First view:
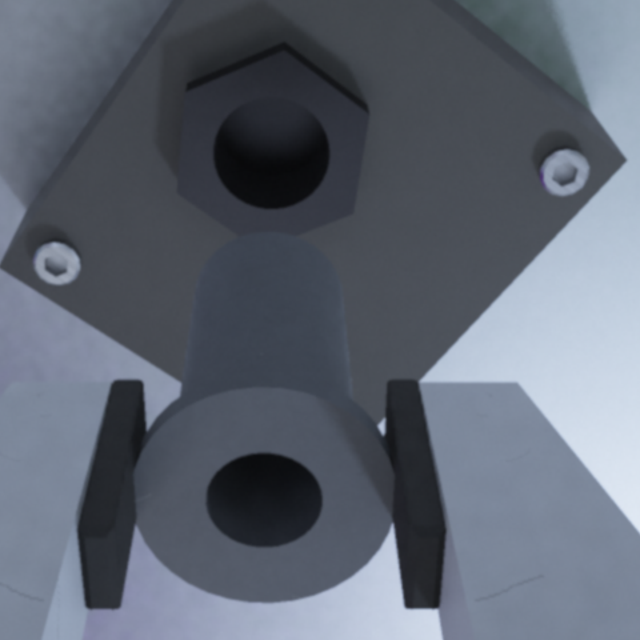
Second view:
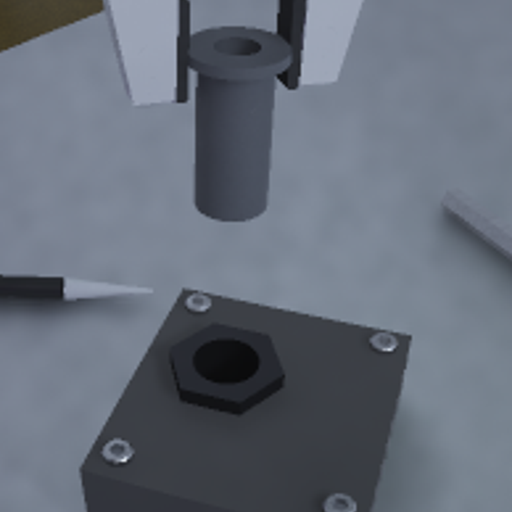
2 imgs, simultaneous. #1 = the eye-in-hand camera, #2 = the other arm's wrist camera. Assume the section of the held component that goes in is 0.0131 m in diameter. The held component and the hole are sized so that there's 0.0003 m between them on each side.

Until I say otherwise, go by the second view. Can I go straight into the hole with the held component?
Yes. It's lined up and straight, so guide it straight in.
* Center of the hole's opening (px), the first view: [271, 154]
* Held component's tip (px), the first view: [268, 300]
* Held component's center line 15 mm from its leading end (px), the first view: [266, 387]
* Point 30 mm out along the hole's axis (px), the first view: [268, 263]
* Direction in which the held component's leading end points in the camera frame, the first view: [0.00, -0.50, 0.87]
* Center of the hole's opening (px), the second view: [226, 360]
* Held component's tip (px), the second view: [231, 201]
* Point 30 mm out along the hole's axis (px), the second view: [229, 238]
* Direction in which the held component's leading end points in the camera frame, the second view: [-0.08, 0.83, 0.55]
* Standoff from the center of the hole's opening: 37.9 mm
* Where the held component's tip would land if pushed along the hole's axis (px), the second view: [226, 360]
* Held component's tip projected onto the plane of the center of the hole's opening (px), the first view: [272, 154]
